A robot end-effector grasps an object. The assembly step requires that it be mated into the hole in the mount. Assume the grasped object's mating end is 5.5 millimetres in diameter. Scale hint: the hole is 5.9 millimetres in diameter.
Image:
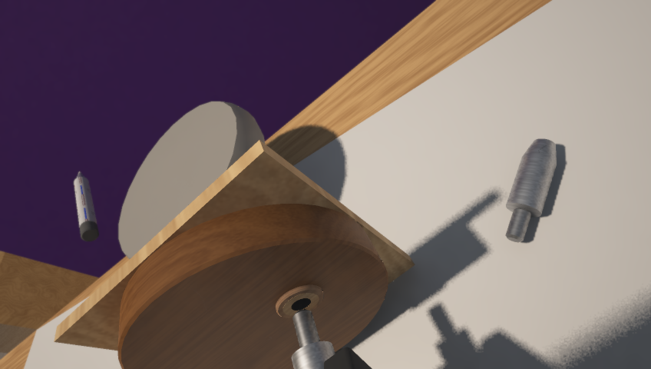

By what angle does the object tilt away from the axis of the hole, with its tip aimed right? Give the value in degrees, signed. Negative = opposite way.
3
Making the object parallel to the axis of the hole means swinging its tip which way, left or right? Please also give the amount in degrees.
left, 3°
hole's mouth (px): (301, 304)
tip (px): (301, 312)
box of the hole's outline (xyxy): [291, 298, 310, 310]
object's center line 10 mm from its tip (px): (311, 347)
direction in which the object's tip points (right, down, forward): [-0.30, -0.68, 0.67]
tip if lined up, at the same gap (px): (304, 313)
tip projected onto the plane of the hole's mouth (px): (298, 304)
